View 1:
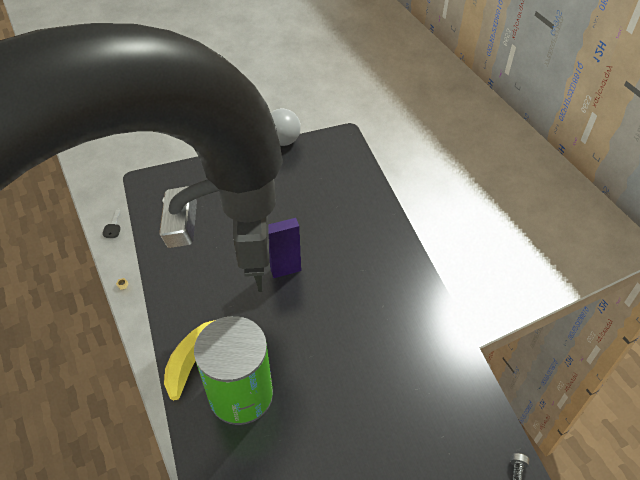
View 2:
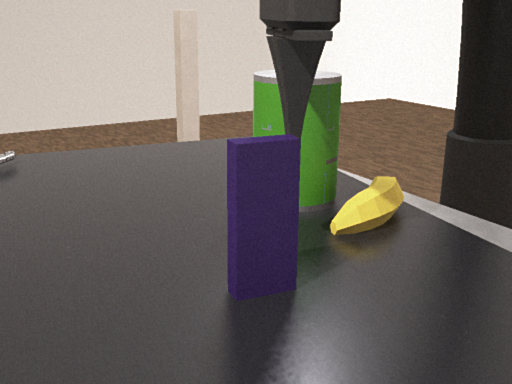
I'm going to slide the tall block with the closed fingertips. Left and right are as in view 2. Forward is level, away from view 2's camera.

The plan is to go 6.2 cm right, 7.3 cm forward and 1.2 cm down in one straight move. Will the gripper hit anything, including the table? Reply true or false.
false
